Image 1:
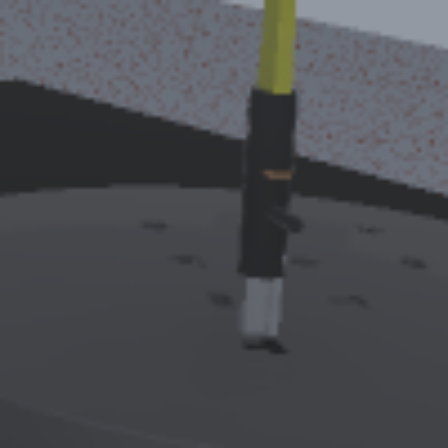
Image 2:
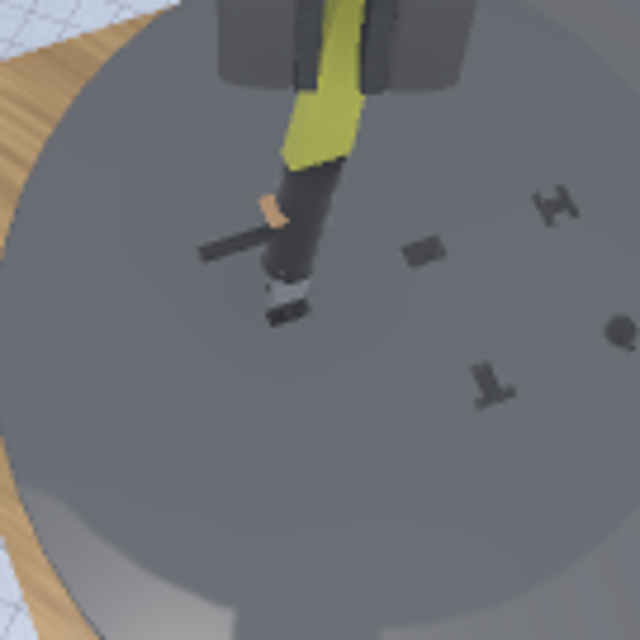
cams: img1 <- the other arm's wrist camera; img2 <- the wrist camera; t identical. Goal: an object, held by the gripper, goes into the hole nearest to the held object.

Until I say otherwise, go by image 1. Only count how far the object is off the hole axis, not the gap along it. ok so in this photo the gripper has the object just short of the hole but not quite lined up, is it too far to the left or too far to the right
too far to the left
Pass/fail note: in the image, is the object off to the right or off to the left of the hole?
Off to the left
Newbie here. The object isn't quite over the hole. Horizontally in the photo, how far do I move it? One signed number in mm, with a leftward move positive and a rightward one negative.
-1.1 mm
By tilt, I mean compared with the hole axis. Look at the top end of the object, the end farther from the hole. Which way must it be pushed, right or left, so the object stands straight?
Right
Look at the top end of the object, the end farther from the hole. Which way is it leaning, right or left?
Left
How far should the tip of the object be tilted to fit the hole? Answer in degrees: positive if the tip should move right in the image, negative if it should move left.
-2°
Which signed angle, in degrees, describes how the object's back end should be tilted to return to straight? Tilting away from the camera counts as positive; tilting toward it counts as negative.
-4°
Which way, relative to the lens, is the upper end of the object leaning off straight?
Away from the lens
